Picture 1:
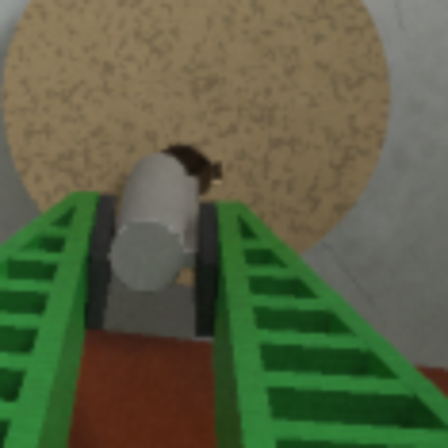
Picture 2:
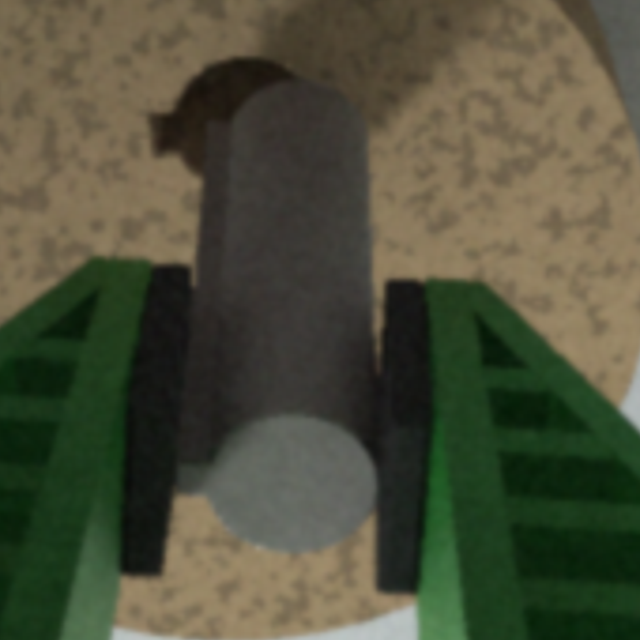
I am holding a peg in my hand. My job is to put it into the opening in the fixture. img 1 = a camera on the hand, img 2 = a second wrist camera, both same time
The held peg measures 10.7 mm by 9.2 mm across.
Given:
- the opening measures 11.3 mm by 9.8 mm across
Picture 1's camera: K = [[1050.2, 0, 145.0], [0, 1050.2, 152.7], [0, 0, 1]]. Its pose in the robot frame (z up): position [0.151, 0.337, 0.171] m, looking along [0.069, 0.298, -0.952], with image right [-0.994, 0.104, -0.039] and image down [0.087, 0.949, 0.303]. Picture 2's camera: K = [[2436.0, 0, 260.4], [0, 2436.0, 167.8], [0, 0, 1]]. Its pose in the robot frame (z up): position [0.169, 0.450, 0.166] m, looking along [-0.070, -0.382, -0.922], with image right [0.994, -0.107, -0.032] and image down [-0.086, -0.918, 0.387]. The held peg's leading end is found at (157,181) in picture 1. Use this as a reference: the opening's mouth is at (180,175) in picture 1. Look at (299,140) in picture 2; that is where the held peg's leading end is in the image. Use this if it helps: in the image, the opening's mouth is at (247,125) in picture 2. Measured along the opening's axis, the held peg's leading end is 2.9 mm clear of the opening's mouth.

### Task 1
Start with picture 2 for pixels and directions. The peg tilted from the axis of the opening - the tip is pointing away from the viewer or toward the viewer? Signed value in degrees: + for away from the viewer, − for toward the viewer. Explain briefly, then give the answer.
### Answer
If it were straight, the peg would be seen about 22° from end-on
It's seen about 28° from end-on
Its back end leans 28 - 22 = 6° away from the viewer, so its tip points toward the viewer
Answer: -6

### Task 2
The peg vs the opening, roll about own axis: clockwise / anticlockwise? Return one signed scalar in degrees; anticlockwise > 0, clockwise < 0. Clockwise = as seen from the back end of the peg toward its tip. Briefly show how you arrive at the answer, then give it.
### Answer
Across its tip, its midline runs from (218,136) to (379,145)
Matched to the opening, that would run from (219,147) to (379,133)
So it's rolled about 9° clockwise
Answer: -9

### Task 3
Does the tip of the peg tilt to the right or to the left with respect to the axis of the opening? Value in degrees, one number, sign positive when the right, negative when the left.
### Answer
-1

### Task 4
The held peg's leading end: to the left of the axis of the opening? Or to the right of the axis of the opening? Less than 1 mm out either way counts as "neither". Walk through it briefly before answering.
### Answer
Tip at (299,140), opening at (247,125)
Gap along the axis ≈ 2.9 mm
Pushed straight in, it lands at (299,124)
Its miss has a component of 52.7 px to the right
Scale that way ≈ 14.84 px/mm
Offset = 52.7 / 14.84 = 3.6 mm
Answer: right

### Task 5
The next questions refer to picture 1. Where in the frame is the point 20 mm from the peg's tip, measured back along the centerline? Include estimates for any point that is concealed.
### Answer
(152,215)

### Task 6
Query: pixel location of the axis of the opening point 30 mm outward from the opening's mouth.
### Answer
(179,249)

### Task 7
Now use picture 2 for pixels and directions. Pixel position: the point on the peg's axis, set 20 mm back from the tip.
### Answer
(296,298)

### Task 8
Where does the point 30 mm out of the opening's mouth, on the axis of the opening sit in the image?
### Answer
(227,323)

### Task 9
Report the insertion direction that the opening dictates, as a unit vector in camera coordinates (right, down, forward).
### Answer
[0.03, -0.39, 0.92]

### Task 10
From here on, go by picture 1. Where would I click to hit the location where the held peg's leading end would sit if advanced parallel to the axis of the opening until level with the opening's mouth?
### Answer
(158,175)
